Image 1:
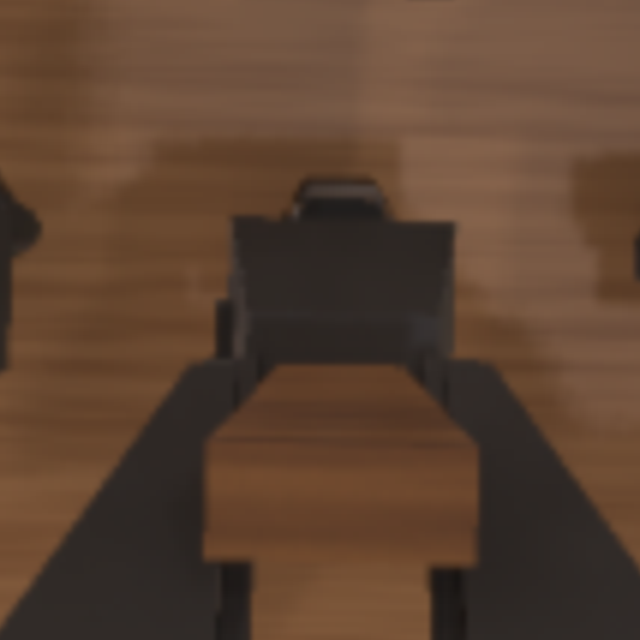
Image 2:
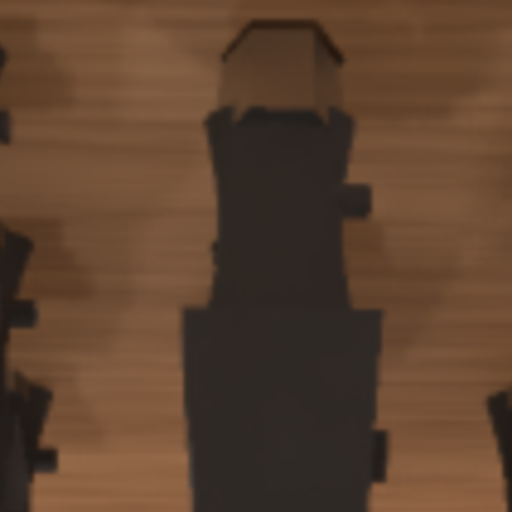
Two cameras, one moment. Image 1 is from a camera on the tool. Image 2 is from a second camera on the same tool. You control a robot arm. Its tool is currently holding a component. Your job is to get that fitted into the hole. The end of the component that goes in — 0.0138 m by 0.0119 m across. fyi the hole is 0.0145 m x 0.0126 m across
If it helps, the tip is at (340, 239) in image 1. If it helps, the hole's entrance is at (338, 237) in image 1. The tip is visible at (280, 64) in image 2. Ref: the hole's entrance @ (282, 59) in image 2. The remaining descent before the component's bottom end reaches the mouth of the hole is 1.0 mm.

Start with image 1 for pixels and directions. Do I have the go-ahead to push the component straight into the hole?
Yes. It's lined up and straight, so guide it straight in.
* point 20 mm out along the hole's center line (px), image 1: (337, 269)
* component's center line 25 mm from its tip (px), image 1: (340, 281)
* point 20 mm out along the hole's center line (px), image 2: (282, 195)
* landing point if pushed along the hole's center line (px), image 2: (280, 58)
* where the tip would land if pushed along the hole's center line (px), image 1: (340, 238)
